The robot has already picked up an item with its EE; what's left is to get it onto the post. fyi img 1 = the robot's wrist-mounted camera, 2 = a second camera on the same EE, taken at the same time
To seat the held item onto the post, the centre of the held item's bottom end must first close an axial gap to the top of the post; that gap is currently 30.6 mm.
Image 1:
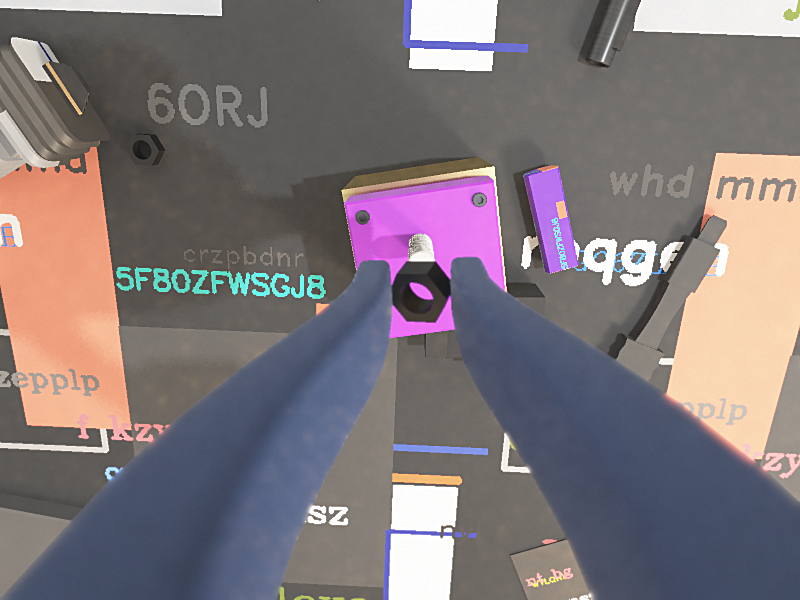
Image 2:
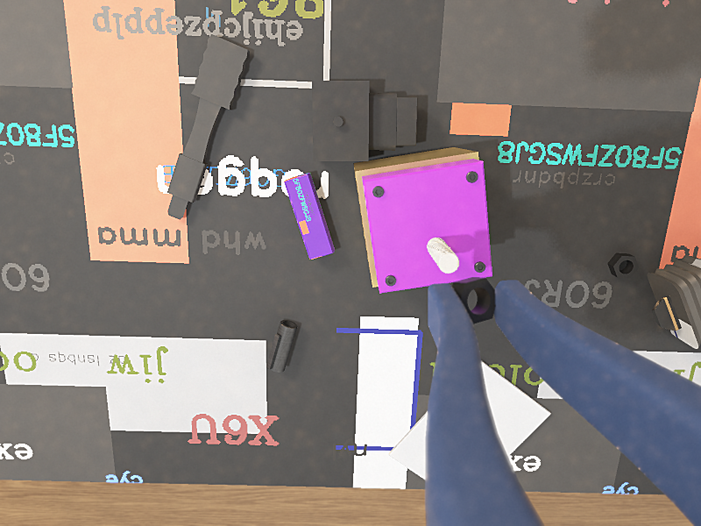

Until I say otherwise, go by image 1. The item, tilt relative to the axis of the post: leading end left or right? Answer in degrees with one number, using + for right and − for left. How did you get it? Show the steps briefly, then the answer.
Leading end at (425, 284)
10 mm back along its center line: (411, 306)
If it were straight, that would be at (426, 297)
The difference has a component of 15.5 px left
At about 4.5 px/mm, that's 15.5 / 4.5 = 3.4 mm
Its tail end leans asin(3.4 / 10) = 20° that way, so its leading end points right
=> 20
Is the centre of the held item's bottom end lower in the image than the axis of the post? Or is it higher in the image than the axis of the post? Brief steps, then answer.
Leading end at (425, 284), post at (421, 264)
Gap along the axis ≈ 30.6 mm
Pushed straight on, it lands at (424, 254)
Its miss has a component of 10.4 px toward the top of the picture
Scale that way ≈ 3.35 px/mm
Offset = 10.4 / 3.35 = 3.1 mm
=> Higher
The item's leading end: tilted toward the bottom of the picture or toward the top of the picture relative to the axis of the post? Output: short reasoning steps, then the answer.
Leading end at (425, 284)
10 mm back along its center line: (411, 306)
If it were straight, that would be at (426, 297)
The difference has a component of 10.4 px toward the bottom of the picture
At about 4.28 px/mm, that's 10.4 / 4.28 = 2.4 mm
Its tail end leans asin(2.4 / 10) = 14° that way, so its leading end points toward the top of the picture
=> Up
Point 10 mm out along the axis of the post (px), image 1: (421, 274)
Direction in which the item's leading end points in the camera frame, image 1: [0.37, -0.51, 0.78]
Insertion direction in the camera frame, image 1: [0.03, -0.31, 0.95]
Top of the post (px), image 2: (449, 263)
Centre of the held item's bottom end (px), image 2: (466, 299)
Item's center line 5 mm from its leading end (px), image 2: (475, 300)
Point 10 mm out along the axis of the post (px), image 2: (454, 271)
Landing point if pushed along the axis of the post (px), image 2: (446, 271)
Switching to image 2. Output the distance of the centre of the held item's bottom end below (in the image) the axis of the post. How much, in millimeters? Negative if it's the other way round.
3.1
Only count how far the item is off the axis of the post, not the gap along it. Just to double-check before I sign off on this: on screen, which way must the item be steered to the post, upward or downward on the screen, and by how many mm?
Upward, 3.1 mm
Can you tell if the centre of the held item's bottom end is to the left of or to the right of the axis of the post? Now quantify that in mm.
Left, 0.7 mm
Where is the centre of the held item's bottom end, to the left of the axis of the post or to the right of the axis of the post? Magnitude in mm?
Left, 0.7 mm
